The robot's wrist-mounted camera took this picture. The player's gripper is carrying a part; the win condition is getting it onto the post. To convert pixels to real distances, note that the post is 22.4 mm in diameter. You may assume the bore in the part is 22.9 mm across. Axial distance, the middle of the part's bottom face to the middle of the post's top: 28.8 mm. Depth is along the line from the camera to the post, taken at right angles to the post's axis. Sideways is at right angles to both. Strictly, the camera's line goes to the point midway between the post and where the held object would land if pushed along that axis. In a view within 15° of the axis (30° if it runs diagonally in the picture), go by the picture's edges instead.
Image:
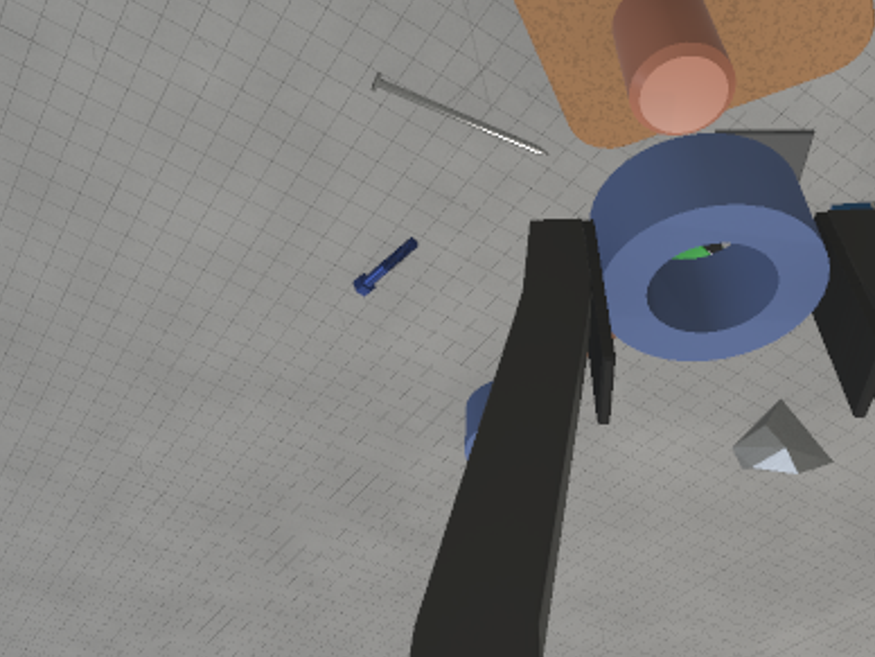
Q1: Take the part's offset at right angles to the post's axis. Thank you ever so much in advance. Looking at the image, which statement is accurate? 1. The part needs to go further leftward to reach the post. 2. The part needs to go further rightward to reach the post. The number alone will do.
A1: 2
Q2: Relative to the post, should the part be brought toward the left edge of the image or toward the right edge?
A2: It should be brought toward the right edge.
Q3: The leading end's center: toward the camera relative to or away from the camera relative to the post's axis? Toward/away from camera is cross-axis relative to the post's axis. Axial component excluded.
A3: away
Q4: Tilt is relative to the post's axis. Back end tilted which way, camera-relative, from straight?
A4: Away from the camera.
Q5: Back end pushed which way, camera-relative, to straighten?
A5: Toward the camera.
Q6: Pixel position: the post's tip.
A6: [683, 95]
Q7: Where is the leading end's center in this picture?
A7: [693, 216]
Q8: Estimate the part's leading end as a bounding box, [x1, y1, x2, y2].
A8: [588, 132, 799, 287]
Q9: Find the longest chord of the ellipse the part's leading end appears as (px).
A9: 214 px
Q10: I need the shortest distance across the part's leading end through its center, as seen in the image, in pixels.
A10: 151 px
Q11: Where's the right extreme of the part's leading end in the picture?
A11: [798, 185]
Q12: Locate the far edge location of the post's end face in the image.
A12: [694, 129]
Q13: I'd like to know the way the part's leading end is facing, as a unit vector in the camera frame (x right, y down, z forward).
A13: [0.00, -0.70, 0.71]
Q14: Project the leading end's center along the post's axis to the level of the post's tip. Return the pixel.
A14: [668, 133]
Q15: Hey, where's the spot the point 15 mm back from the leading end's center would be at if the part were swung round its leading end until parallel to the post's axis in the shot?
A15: [708, 268]
